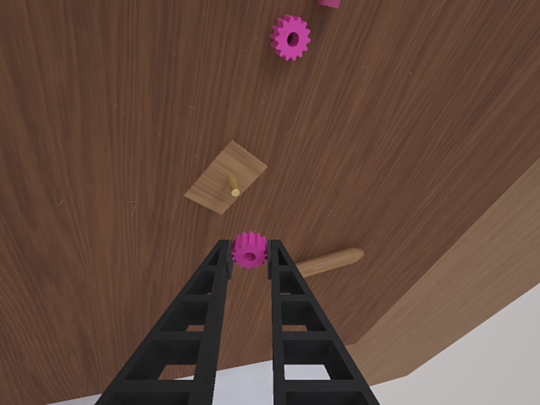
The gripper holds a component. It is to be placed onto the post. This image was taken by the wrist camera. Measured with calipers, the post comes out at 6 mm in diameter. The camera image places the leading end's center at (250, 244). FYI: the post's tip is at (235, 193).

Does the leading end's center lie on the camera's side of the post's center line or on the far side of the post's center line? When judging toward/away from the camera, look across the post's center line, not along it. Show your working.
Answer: Leading end at (250, 244), post at (235, 193)
Gap along the axis ≈ 44.3 mm
Pushed straight on, it lands at (235, 197)
Its miss has a component of 4.2 px away from the camera
Scale that way ≈ 1.13 px/mm
Offset = 4.2 / 1.13 = 3.7 mm
Answer: Far side

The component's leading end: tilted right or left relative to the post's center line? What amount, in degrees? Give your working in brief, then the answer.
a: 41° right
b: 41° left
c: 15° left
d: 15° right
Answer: Leading end at (250, 244)
10 mm back along its center line: (249, 257)
If it were straight, that would be at (254, 257)
The difference has a component of 4.8 px left
At about 1.84 px/mm, that's 4.8 / 1.84 = 2.6 mm
Its tail end leans asin(2.6 / 10) = 15° that way, so its leading end points right
Answer: d

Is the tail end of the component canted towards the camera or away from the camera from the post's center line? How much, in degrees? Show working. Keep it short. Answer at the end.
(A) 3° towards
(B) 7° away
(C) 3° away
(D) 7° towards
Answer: Leading end at (250, 244)
10 mm back along its center line: (249, 257)
If it were straight, that would be at (254, 257)
The difference has a component of 1.3 px towards the camera
At about 1.13 px/mm, that's 1.3 / 1.13 = 1.2 mm
Its tail end leans asin(1.2 / 10) = 7° that way, so its leading end points away from the camera
Answer: D
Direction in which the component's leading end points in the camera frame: [0.00, -0.61, 0.79]
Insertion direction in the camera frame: [-0.27, -0.64, 0.72]
